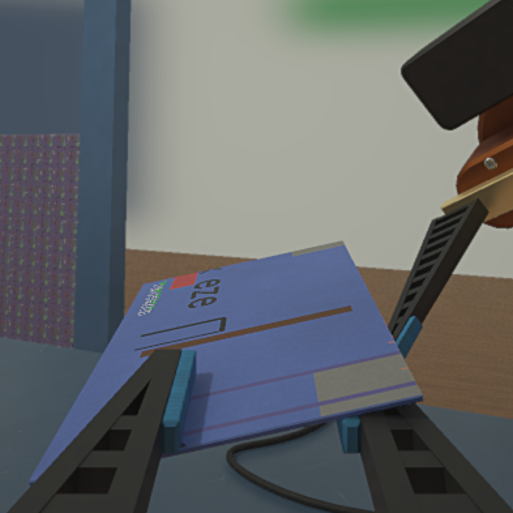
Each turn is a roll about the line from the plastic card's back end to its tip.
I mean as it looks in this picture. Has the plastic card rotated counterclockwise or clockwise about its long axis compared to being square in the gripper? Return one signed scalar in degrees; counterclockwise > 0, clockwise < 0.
12.4

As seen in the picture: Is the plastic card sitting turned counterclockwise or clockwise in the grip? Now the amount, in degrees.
counterclockwise, 12.4°

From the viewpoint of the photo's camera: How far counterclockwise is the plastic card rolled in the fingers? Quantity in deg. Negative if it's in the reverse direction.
12.4

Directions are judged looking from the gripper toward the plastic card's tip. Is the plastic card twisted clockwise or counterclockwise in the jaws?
counterclockwise
